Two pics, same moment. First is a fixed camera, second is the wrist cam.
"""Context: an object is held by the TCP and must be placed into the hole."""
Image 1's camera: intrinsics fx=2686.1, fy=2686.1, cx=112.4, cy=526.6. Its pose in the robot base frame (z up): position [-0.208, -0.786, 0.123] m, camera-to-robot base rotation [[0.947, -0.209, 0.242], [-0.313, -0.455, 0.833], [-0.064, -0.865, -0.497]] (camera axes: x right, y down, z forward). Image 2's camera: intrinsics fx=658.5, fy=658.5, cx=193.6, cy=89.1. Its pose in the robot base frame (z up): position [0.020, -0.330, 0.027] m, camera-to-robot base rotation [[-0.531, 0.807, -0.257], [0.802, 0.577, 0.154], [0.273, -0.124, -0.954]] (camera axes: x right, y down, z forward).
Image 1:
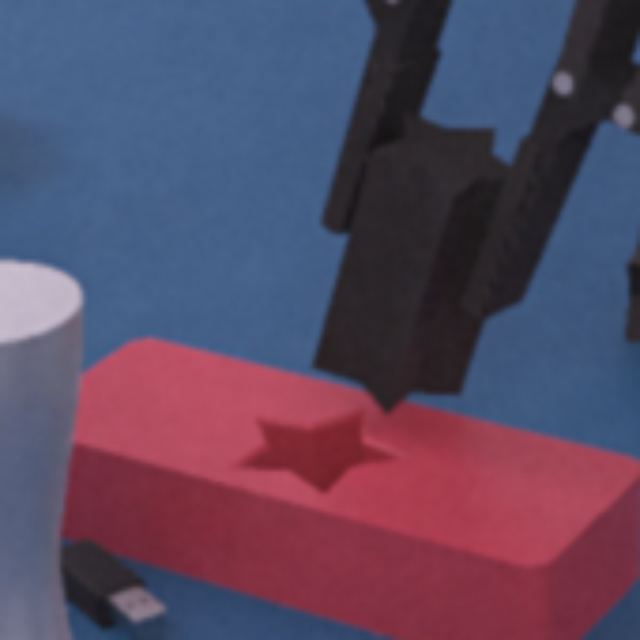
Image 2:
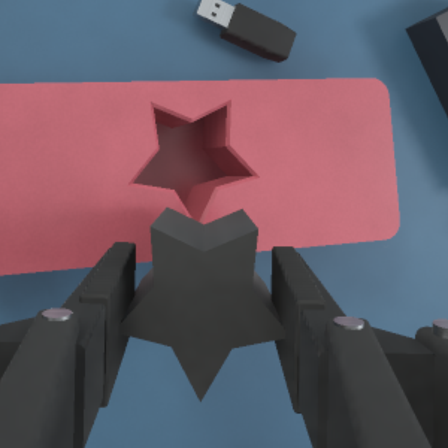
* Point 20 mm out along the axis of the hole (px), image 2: (214,157)
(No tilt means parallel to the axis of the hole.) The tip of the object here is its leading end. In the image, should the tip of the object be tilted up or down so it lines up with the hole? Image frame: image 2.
down
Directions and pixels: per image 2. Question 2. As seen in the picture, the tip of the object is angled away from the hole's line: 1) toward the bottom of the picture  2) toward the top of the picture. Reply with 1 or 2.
2
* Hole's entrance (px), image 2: (194,158)
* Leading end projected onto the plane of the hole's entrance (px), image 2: (196,257)
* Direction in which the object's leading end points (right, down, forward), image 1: [-0.18, 0.76, 0.63]
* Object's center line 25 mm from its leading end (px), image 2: (203,275)
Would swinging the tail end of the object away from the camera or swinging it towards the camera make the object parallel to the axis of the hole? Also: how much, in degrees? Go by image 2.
16° away
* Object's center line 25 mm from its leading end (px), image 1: (412,279)
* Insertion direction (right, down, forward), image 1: [0.06, 0.87, 0.50]
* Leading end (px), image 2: (203,260)
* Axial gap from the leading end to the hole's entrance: 7.5 mm
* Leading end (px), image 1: (385,367)
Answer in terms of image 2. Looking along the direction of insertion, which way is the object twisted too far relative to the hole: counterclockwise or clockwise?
clockwise
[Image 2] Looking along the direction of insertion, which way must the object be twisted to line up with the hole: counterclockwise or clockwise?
counterclockwise
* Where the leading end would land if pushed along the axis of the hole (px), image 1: (385,396)
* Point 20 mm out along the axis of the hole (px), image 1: (314,368)
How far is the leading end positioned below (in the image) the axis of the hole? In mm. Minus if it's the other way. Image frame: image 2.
28.6
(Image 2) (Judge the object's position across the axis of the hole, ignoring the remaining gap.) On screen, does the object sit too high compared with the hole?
No
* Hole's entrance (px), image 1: (317,448)
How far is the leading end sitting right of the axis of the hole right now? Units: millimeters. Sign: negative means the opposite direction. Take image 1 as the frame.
15.9
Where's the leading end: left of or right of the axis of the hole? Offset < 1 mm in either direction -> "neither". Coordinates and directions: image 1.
Right
